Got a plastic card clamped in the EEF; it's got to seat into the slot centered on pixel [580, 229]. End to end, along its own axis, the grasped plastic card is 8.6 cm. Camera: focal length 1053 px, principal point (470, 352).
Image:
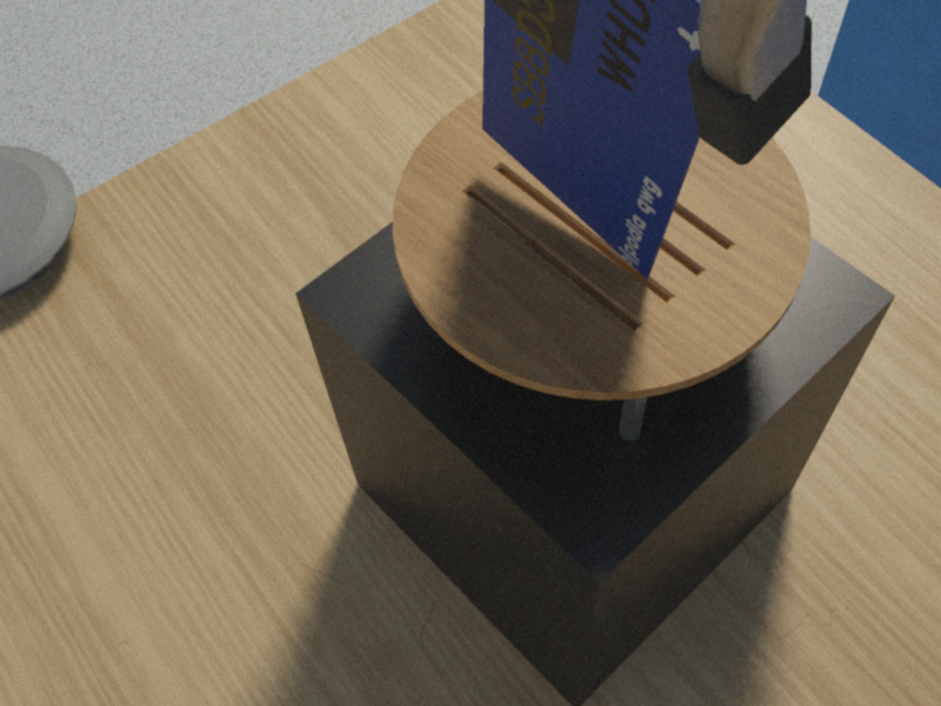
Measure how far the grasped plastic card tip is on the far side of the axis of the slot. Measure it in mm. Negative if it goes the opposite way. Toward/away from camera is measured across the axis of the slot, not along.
4.5

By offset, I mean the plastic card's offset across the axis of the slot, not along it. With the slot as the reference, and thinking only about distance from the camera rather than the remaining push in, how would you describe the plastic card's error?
Further from the camera than the target

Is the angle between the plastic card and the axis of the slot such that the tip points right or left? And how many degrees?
Left, 3°

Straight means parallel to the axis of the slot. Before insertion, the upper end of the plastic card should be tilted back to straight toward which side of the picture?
Left

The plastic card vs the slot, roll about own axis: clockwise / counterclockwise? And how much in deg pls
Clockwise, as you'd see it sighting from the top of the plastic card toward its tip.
0°

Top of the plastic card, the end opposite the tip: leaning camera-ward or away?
Camera-ward

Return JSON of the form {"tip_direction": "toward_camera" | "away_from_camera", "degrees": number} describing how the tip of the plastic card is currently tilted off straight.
{"tip_direction": "away_from_camera", "degrees": 10}
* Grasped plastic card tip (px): (563, 201)
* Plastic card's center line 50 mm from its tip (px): (584, 69)
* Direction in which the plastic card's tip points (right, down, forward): [0.00, 0.36, 0.93]
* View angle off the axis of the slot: 38°
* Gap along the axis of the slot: 4.4 mm
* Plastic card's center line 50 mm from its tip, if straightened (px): (571, 33)
